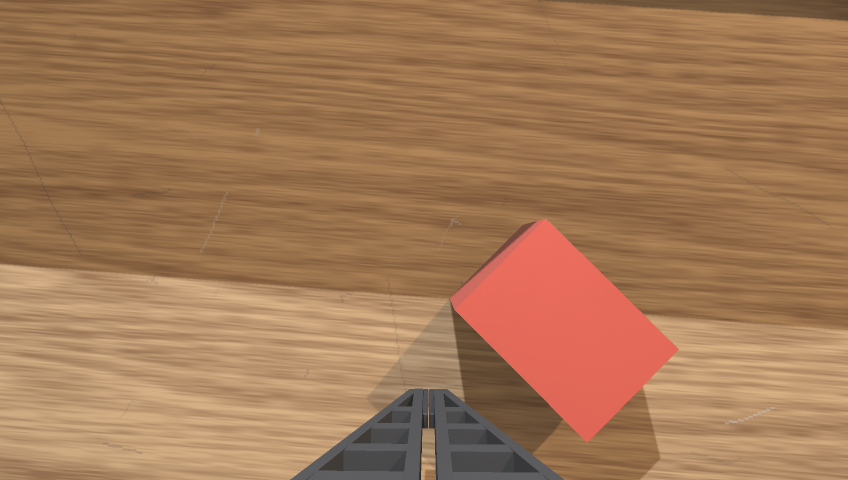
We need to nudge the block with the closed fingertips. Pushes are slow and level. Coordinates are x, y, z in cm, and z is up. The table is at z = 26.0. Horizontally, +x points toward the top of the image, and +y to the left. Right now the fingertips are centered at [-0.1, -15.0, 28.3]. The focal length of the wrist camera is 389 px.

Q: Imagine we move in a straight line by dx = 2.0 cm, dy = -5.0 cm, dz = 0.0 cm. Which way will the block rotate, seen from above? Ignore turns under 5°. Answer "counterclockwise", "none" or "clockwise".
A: counterclockwise

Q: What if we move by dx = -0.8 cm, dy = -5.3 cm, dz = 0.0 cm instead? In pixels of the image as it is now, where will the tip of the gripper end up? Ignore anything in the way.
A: [598, 422]

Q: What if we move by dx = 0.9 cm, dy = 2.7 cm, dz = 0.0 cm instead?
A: [343, 367]

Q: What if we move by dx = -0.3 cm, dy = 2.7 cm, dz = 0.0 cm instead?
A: [343, 404]
